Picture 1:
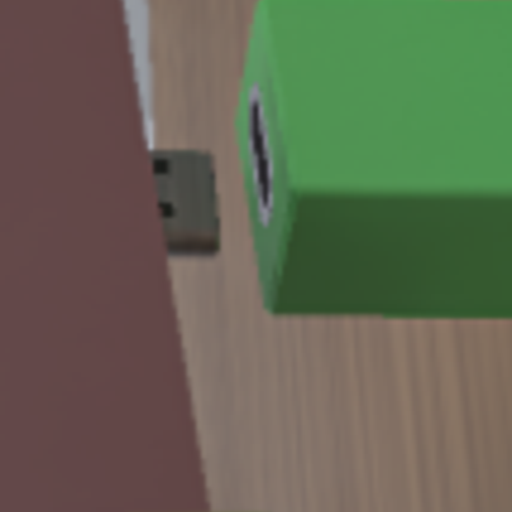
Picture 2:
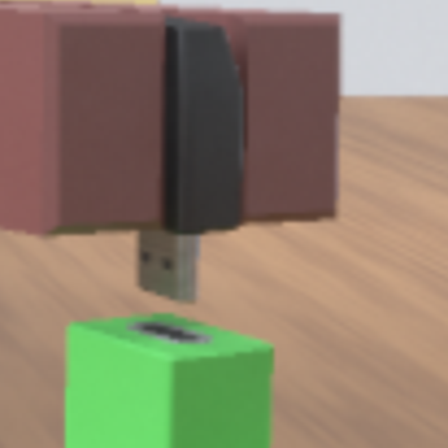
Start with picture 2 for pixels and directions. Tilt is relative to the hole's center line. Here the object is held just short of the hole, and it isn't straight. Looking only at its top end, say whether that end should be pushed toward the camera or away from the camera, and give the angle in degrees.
Away from the camera, 1.9°
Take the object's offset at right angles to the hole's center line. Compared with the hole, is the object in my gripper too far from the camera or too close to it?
It's too far from the camera.
